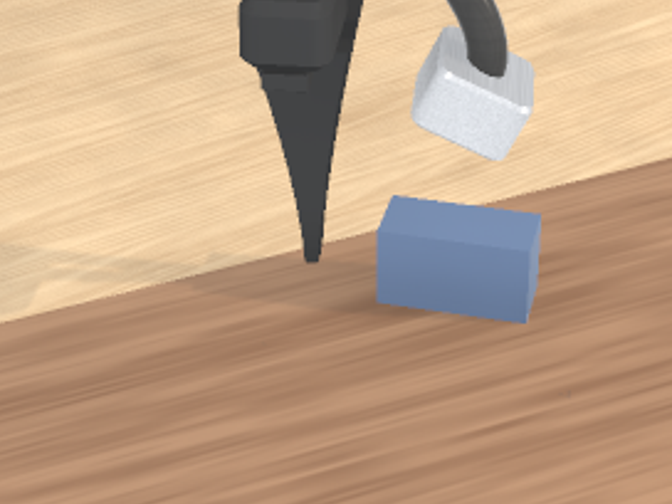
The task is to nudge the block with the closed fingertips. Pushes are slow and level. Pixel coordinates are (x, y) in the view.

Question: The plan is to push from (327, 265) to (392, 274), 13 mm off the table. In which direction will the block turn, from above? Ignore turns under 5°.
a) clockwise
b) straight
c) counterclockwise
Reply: c
